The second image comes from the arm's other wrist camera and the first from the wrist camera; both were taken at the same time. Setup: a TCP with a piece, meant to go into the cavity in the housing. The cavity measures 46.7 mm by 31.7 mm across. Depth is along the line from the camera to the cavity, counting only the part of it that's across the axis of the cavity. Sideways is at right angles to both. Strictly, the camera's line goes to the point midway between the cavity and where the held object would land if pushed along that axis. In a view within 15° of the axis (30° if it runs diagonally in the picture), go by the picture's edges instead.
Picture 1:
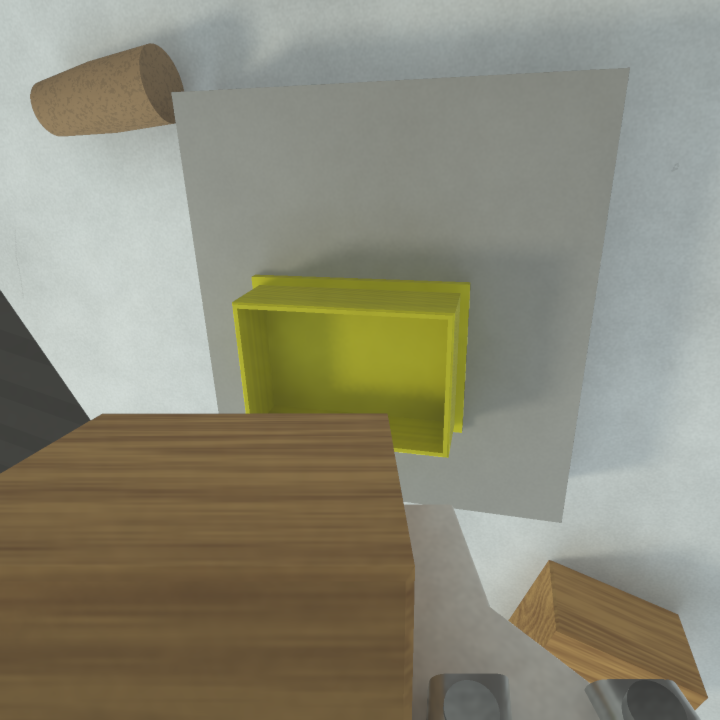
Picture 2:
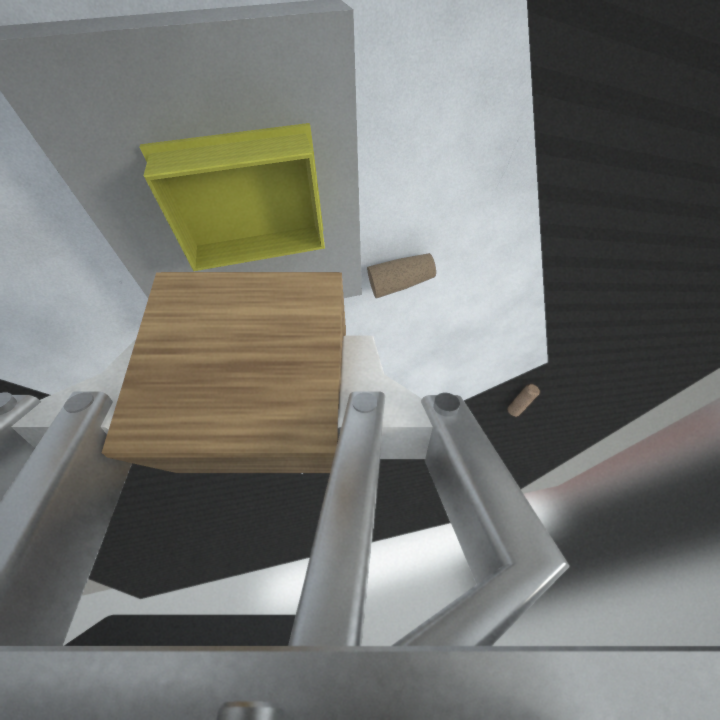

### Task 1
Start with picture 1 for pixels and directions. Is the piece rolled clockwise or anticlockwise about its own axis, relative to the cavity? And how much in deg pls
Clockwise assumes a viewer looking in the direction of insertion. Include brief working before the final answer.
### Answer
Across its leading end, its midline runs from (117, 497) to (381, 497)
Matched to the cavity, that would run from (117, 497) to (381, 497)
So it's rolled about 0°
Answer: 0°
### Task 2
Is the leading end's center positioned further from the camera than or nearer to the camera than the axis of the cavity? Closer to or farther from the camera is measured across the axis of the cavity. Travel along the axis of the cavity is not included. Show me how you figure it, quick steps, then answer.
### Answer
Picture 1: leading end at (249, 497), cavity at (340, 381)
Picture 2: leading end at (264, 303), cavity at (247, 218)
Let g be the gap along the axis, d the offset away from picture 1's camera, and s the offset to the right in picture 1
s ≈ -1.8 mm
In picture 1 it looks 22.5 mm out along the axis: 0.5 g + 0.87 d + 0.01 s = 22.5
In picture 2 it looks 20.8 mm out along the axis: 0.49 g - 0.81 d - 0.33 s = 20.8
Solving: g = 43.1 mm, d = 1.1 mm
Answer: Further
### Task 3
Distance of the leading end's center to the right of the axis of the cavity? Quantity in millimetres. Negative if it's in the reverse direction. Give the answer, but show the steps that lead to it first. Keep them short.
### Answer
Leading end at (249, 497), cavity at (340, 381)
Gap along the axis ≈ 42.9 mm
Pushed straight in, it lands at (331, 380)
Its miss has a component of 8.2 px to the left
Scale that way ≈ 4.44 px/mm
Offset = 8.2 / 4.44 = 1.8 mm
Answer: -1.8
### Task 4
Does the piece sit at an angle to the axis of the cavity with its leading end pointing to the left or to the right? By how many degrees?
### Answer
Left, 5°
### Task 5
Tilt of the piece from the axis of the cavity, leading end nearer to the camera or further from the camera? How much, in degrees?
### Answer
Further, 18°
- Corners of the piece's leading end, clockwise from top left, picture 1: (109, 416), (382, 416), (380, 573), (123, 573)
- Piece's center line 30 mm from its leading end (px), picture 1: (186, 631)
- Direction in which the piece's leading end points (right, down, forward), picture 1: [0.00, -0.18, 0.98]
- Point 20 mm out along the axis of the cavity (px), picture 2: (251, 253)
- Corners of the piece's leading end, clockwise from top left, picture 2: (161, 272), (338, 272), (343, 327), (207, 327)
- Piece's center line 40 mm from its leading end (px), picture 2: (243, 459)
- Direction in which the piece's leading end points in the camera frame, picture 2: [0.00, -0.91, 0.41]
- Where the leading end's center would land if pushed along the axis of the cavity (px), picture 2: (254, 216)
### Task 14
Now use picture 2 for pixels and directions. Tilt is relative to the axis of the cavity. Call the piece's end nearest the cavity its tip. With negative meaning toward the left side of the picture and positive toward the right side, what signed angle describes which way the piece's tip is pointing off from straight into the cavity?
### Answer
+12°
